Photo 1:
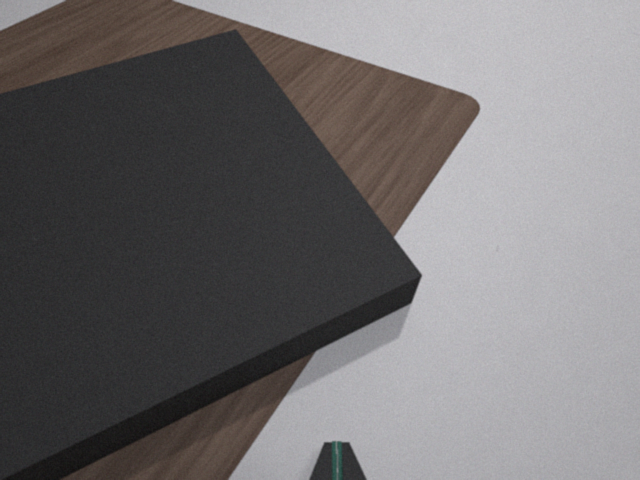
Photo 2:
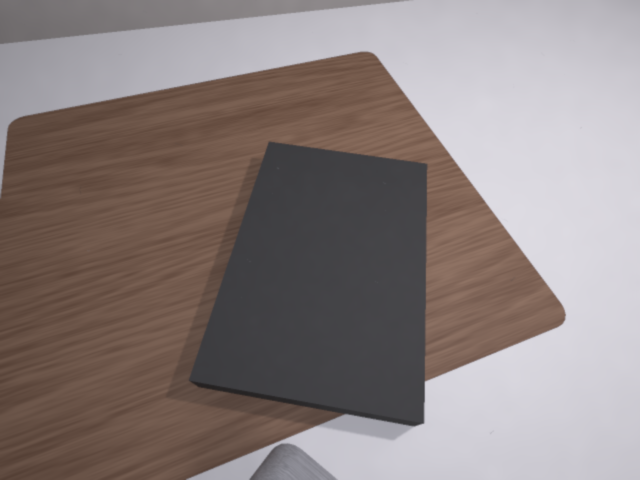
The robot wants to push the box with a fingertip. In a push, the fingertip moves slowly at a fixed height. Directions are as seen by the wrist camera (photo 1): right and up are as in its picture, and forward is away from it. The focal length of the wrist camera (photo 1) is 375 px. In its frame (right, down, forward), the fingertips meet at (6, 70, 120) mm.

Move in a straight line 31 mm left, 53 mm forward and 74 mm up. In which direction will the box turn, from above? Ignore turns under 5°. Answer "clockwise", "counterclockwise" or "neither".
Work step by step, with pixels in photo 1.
The push goes from (337, 458) to (264, 233).
In photo 1, it goes mostly up.
The center of mass is at (172, 182). Projected to the push's height, it's at (175, 187).
The push's line passes right of the center of mass.
Pushing up, right of the center of mass, turns it counterclockwise.
Answer: counterclockwise
